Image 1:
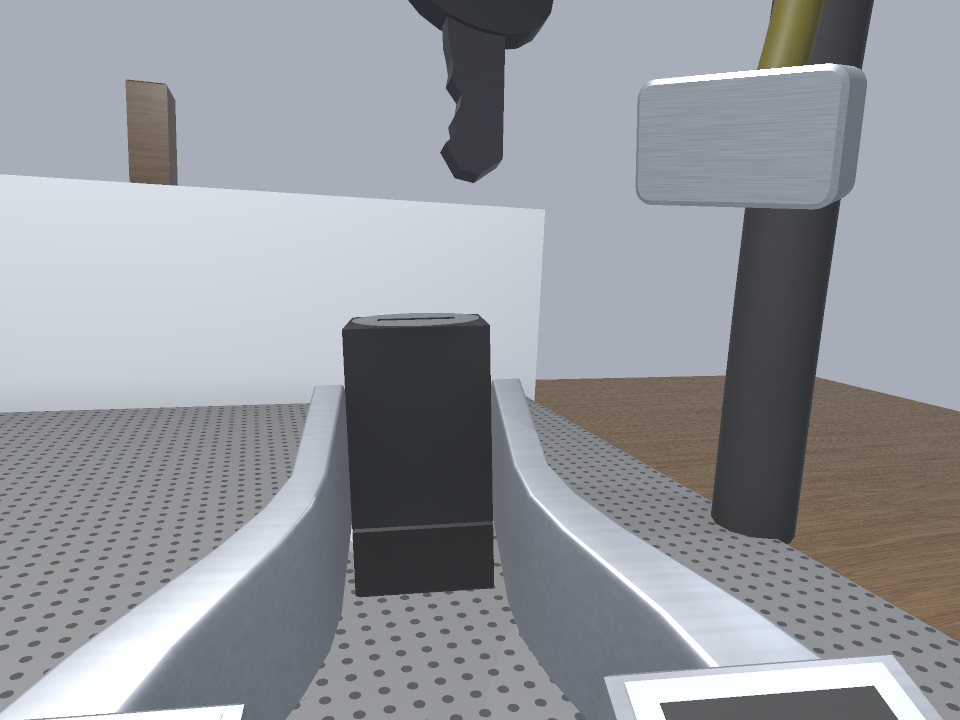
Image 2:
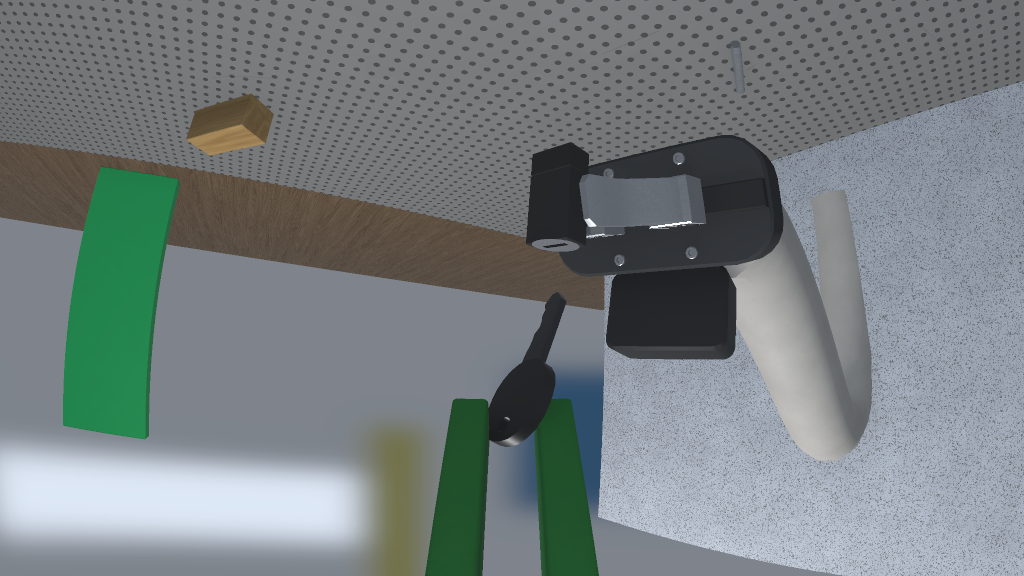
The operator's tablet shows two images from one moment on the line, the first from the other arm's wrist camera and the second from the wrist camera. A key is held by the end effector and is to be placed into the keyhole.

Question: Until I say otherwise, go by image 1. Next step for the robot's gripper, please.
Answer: Tilt the key's tail end 4° to the left and 29° toward the viewer, pivoting on its tip. Roll it 17° clockwise, as seen from its tail end. Move the key 6.3 mm to the left and 6.0 mm toward the viewer. Then push it straight in.

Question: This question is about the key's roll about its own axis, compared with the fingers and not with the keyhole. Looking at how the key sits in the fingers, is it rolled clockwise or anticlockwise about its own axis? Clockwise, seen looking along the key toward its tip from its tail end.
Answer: clockwise
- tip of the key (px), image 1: (467, 176)
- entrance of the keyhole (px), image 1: (416, 319)
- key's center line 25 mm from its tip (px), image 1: (474, 13)
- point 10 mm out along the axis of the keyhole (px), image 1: (413, 227)
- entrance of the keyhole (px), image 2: (555, 245)
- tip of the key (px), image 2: (557, 295)
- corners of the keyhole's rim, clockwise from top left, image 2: (541, 246), (564, 242), (569, 244), (547, 248)
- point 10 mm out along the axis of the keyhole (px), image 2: (553, 278)
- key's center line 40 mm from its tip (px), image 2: (507, 431)
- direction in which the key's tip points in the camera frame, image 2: [0.34, -0.77, 0.54]
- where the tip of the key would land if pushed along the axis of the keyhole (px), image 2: (561, 238)
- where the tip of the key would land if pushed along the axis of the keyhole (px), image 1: (470, 312)

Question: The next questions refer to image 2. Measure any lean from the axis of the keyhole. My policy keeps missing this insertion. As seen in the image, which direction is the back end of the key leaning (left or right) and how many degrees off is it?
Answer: Left, 13 degrees

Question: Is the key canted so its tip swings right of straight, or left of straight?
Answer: Right
